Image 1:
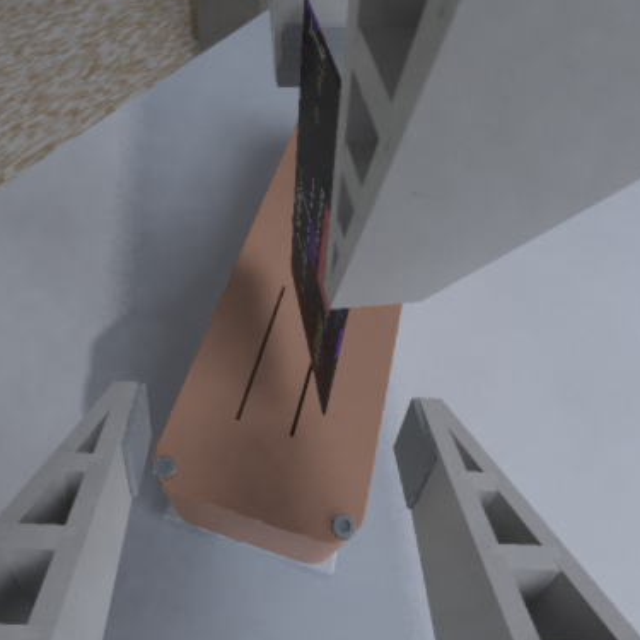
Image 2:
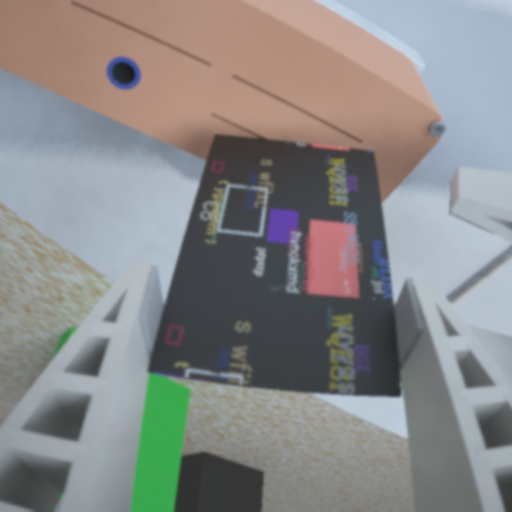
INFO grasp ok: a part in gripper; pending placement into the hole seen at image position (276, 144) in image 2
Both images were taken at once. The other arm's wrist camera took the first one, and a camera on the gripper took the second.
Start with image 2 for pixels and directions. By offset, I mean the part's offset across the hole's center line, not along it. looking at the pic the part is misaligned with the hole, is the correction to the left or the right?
to the left
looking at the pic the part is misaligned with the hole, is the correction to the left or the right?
to the left
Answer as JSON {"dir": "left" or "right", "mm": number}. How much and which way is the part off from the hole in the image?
{"dir": "right", "mm": 6.6}
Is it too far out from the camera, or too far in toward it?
Too far in toward the camera, 12.2 mm.
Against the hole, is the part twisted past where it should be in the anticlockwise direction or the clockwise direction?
anticlockwise
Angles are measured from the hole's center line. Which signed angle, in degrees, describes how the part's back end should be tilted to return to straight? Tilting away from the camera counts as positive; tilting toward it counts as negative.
-2°
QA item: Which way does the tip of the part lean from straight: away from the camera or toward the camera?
The tip leans 2° toward the camera.
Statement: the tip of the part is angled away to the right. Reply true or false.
true
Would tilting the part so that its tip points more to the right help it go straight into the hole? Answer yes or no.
no
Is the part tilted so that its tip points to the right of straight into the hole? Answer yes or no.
yes
